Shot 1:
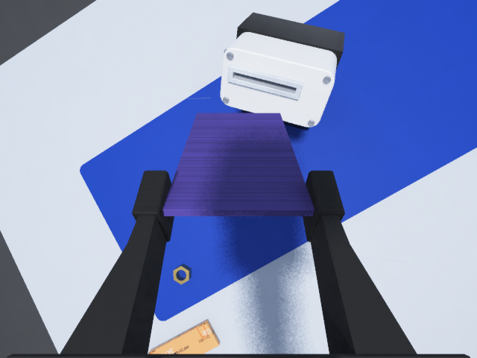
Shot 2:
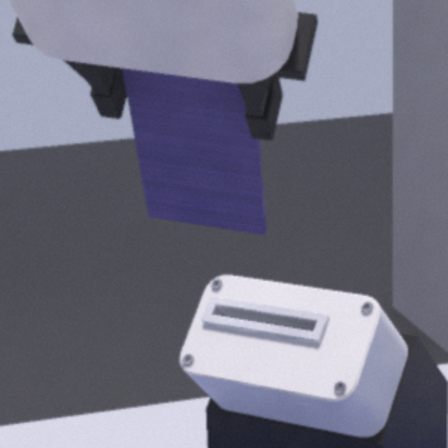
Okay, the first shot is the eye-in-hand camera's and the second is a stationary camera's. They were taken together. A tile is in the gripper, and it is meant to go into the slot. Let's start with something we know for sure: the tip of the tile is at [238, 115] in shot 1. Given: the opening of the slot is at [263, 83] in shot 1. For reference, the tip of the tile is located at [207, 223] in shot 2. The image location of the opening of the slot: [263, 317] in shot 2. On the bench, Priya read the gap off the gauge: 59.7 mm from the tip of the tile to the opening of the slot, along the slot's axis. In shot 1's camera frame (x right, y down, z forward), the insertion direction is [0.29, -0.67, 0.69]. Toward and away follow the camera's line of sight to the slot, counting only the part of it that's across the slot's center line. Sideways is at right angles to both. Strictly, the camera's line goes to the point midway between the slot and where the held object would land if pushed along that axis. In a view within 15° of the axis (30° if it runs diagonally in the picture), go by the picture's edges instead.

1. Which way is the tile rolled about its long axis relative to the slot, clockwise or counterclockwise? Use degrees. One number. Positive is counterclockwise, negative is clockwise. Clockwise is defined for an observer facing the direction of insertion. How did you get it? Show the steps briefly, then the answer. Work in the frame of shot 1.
Across its tip, its midline runs from [197, 115] to [279, 115]
Matched to the slot, that would run from [196, 109] to [279, 121]
So it's rolled about 9° counterclockwise
So: 9
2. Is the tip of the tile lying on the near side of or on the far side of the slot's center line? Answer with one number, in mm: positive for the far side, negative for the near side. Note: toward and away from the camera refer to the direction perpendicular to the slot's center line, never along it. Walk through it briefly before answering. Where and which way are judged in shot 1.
Shot 1: tip at [238, 115], slot at [263, 83]
Shot 2: tip at [207, 223], slot at [263, 317]
Let g be the gap along the axis, d the offset away from shot 1's camera, and s the offset to the right in shot 1
s ≈ -3.9 mm
In shot 1 it looks 20.2 mm out along the axis: 0.46 g + 0.89 d + 0.02 s = 20.2
In shot 2 it looks 39.3 mm out along the axis: 0.57 g - 0.25 d - 0.78 s = 39.3
Solving: g = 60.0 mm, d = -8.2 mm
So: -8.2
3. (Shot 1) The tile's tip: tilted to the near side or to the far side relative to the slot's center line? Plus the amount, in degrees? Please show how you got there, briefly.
Tip at [238, 115]
50 mm back along its center line: [238, 163]
If it were straight, that would be at [202, 178]
The difference has a component of 25.0 px to the near side
At about 1.75 px/mm, that's 25.0 / 1.75 = 14.3 mm
Its back end leans asin(14.3 / 50) = 17° that way, so its tip points to the far side
So: far side, 17°
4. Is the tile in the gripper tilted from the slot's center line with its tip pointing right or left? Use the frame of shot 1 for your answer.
left
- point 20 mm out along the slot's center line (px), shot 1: [256, 96]
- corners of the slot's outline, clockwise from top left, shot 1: [233, 72], [296, 88], [294, 94], [232, 78]
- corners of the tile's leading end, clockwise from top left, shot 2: [150, 212], [266, 229], [264, 235], [148, 217]
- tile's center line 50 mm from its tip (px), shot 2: [195, 132]
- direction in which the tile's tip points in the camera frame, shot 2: [0.08, 0.59, 0.81]
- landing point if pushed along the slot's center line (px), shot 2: [267, 297]
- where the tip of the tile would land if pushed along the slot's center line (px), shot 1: [264, 70]
